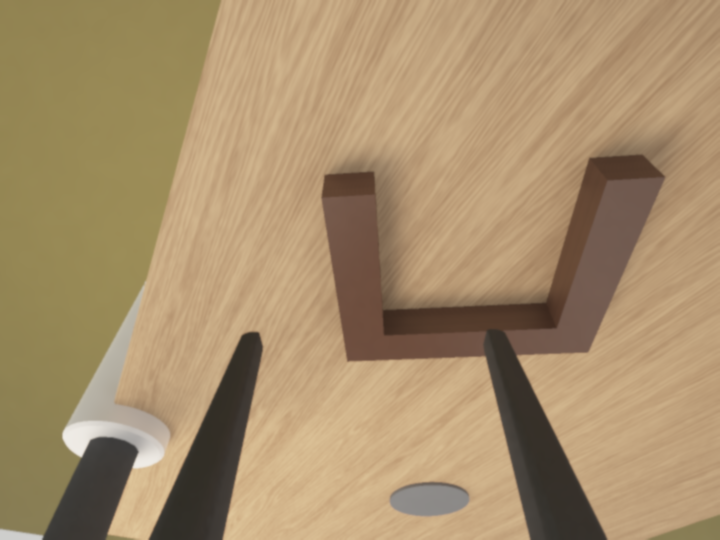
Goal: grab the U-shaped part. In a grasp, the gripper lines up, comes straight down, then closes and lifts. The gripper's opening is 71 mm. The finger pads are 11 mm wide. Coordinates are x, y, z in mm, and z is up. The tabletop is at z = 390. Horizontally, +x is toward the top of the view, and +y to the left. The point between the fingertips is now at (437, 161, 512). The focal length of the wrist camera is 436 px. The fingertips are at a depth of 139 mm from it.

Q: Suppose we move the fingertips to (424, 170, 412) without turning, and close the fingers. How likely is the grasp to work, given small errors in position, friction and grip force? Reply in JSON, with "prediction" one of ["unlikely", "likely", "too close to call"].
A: {"prediction": "too close to call"}
